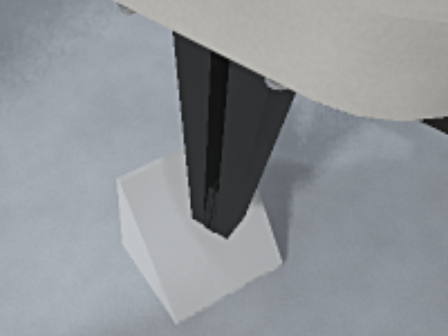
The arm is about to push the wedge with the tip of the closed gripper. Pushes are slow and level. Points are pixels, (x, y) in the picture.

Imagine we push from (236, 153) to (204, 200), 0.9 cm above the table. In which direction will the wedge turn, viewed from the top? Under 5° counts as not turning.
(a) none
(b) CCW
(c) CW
a
